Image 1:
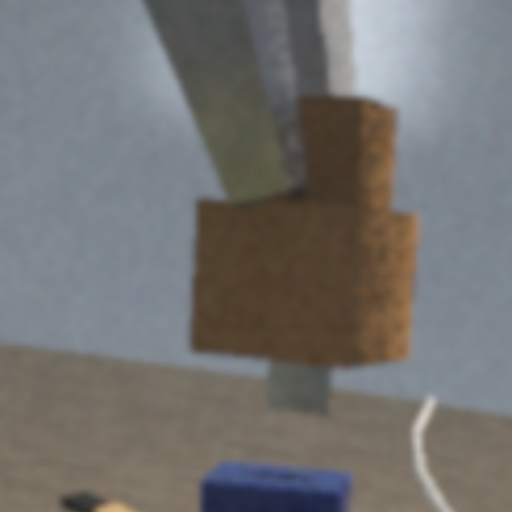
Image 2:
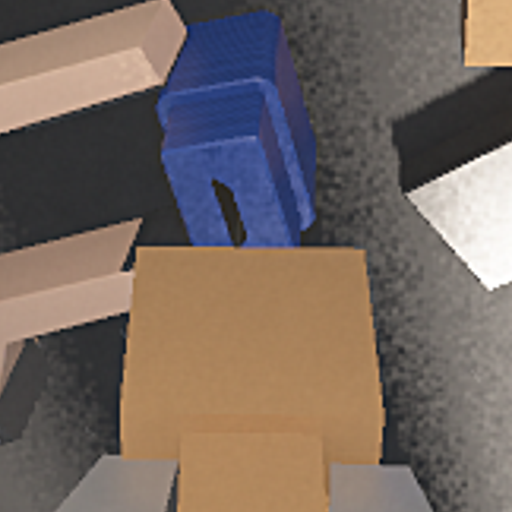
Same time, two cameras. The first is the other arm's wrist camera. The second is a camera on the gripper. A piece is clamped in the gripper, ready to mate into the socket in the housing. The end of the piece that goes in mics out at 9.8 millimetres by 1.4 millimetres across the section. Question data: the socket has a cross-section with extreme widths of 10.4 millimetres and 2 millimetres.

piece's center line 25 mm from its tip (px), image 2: (249, 475)
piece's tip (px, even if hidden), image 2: (248, 283)

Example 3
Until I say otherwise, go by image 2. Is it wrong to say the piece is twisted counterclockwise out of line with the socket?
Yes

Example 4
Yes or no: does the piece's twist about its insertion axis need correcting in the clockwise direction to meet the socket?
No

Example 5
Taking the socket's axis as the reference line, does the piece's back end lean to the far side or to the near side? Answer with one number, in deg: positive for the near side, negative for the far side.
+1
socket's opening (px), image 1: (277, 475)
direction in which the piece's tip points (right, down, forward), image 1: [-0.06, 0.97, 0.24]
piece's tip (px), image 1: (298, 411)

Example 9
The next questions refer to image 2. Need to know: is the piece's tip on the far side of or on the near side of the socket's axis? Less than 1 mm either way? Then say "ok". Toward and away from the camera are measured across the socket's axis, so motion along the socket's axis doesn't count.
far side

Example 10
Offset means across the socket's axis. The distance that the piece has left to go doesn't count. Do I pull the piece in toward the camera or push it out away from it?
Pull it in toward the camera, 1 mm.
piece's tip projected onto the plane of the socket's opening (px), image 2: (252, 227)

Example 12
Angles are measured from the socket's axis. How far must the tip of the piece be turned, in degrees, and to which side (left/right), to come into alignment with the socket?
4 degrees, right
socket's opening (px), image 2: (231, 214)
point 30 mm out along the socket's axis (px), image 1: (286, 261)
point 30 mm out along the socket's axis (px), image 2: (208, 426)
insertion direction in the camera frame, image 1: [-0.04, 0.95, 0.30]
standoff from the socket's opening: 9 mm
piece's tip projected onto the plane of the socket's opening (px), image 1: (295, 473)
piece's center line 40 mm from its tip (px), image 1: (316, 124)

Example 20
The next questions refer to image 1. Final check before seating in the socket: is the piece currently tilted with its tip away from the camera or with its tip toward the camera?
It is tilted with its tip 3° toward the camera.

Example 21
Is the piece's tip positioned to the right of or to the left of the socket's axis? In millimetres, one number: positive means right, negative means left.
+3

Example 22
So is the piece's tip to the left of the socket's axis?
no

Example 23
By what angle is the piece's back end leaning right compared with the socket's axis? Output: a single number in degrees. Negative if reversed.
+1

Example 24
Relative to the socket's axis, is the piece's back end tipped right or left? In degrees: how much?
right, 1 degree
